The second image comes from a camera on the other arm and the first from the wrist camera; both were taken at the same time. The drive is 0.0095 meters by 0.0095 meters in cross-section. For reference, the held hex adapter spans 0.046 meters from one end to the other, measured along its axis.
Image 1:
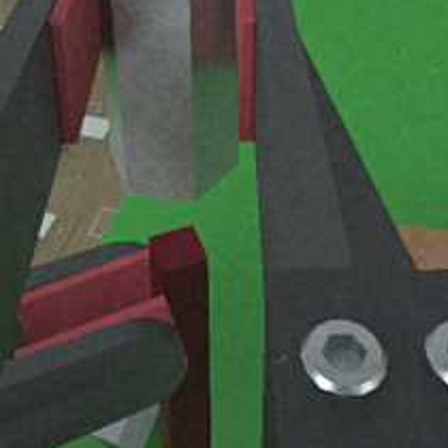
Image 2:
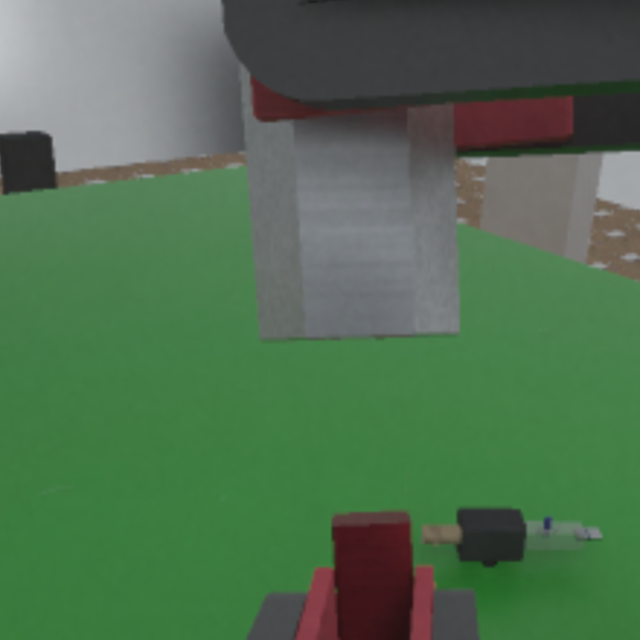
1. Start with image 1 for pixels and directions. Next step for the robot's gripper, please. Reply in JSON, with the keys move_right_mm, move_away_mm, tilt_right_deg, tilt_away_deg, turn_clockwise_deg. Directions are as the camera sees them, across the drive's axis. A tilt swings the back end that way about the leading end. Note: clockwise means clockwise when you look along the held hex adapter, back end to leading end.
{"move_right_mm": 0.0, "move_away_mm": -0.1, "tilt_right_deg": 0, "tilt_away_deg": 0, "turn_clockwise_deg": 0}
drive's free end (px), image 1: (177, 247)
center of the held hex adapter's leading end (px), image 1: (174, 159)
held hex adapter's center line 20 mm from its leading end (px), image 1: (169, 66)
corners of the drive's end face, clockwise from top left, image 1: (147, 236), (193, 223), (209, 258), (161, 273)
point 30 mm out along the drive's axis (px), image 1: (172, 120)
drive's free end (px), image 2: (371, 517)
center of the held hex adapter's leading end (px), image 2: (360, 338)
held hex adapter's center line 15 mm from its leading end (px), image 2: (353, 204)
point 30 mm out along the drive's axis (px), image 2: (357, 262)
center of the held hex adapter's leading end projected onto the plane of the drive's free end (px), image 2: (369, 517)
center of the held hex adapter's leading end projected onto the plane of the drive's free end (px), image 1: (177, 247)
